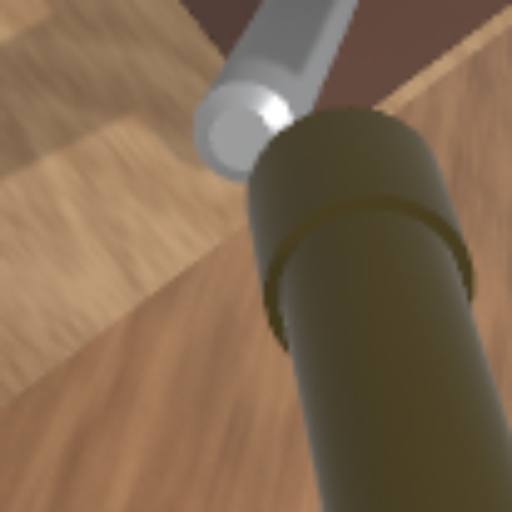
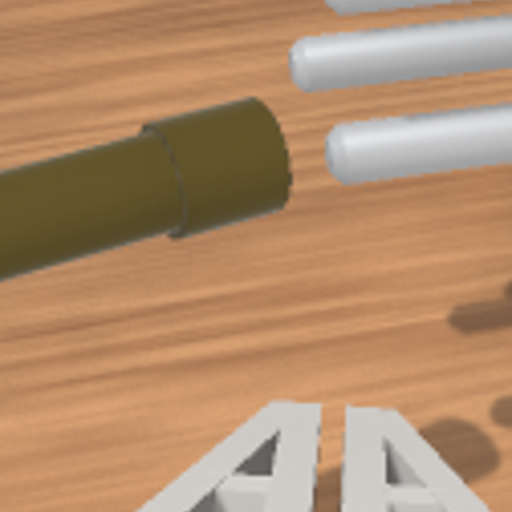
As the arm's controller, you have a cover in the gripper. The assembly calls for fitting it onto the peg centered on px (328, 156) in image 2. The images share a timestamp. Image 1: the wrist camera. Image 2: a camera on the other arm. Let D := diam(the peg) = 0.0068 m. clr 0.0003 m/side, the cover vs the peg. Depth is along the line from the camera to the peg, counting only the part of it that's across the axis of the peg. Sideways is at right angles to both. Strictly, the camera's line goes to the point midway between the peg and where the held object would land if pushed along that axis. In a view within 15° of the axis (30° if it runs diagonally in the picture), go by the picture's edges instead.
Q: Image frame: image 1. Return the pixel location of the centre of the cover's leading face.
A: [344, 196]
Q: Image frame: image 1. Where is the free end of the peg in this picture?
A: [241, 138]
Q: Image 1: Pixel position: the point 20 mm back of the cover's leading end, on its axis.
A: [389, 365]
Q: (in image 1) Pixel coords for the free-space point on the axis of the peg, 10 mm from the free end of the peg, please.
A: [219, 181]
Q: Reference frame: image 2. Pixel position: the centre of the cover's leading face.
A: [265, 153]
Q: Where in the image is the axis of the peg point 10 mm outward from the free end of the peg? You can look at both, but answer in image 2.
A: [239, 168]
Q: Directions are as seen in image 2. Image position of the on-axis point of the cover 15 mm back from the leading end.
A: [132, 189]
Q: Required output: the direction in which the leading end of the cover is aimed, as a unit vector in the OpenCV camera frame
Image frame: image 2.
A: [0.85, -0.29, 0.44]
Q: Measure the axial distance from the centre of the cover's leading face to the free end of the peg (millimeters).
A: 8 mm
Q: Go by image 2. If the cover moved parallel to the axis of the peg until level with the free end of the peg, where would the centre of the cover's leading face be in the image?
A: [339, 143]
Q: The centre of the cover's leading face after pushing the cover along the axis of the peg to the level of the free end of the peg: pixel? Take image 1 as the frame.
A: [356, 162]
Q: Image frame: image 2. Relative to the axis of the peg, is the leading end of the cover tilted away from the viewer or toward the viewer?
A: Away
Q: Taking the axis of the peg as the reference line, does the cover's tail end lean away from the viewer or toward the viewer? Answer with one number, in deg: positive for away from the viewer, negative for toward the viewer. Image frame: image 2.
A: -15
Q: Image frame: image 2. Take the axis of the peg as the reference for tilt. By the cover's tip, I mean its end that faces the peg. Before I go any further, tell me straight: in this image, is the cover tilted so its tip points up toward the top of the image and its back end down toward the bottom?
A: Yes
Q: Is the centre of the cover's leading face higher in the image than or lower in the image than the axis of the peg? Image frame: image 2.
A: Higher
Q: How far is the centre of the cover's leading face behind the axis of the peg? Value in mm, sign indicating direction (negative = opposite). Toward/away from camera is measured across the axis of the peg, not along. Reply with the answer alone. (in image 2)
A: -8
